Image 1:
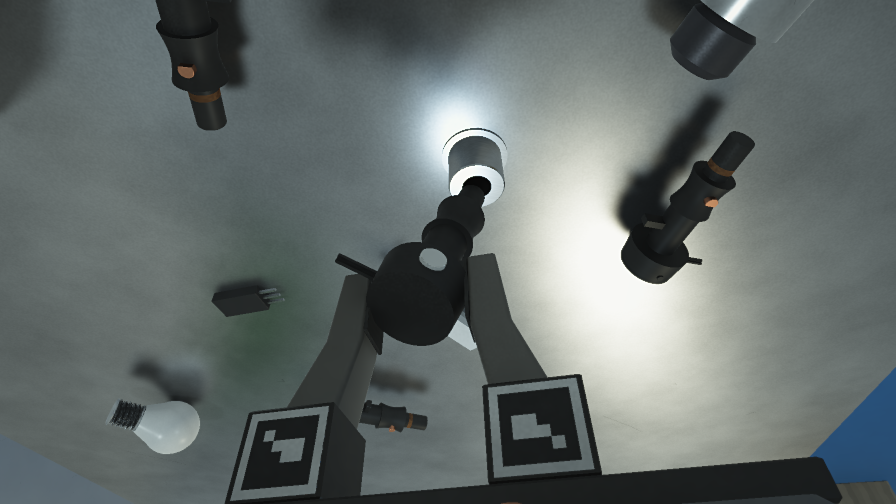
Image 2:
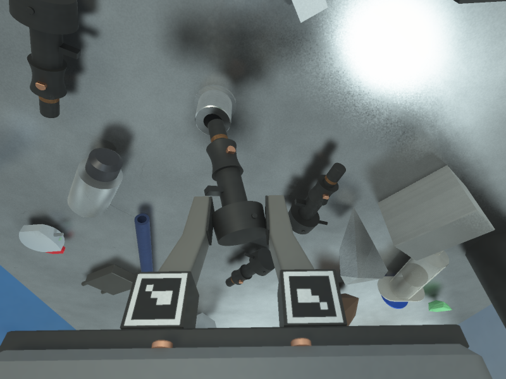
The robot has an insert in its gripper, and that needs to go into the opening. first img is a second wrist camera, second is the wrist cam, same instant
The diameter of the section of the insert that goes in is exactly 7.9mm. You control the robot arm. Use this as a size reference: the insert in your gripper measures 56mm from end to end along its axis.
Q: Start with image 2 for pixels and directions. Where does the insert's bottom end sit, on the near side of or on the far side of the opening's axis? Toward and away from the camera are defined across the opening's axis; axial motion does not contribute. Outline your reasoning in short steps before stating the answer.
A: Image 2: tip at [215, 124], opening at [212, 121]
Image 1: tip at [472, 196], opening at [476, 187]
Let g be the gap along the axis, d the offset away from image 2's camera, and s the offset to the right in image 2
s ≈ 1.5 mm
In image 2 it looks 0.8 mm out along the axis: 0.57 g + 0.82 d - 0.01 s = 0.8
In image 1 it looks 2.6 mm out along the axis: 0.64 g - 0.76 d - 0.08 s = 2.6
Solving: g = 3.0 mm, d = -1.1 mm
So: Near side

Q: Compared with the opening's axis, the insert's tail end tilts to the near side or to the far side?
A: Far side

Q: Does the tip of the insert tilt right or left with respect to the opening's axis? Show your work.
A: Tip at [215, 124]
50 mm back along its center line: [239, 223]
If it were straight, that would be at [204, 207]
The difference has a component of 38.7 px right
At about 2.68 px/mm, that's 38.7 / 2.68 = 14.4 mm
Its tail end leans asin(14.4 / 50) = 17° that way, so its tip points left
So: Left
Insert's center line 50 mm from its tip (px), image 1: [418, 294]
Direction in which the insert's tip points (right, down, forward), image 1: [0.28, -0.52, 0.81]
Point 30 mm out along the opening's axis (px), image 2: [206, 164]
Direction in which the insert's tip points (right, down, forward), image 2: [-0.24, -0.88, 0.42]
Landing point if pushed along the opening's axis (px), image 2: [216, 120]
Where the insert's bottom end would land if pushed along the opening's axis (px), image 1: [471, 189]
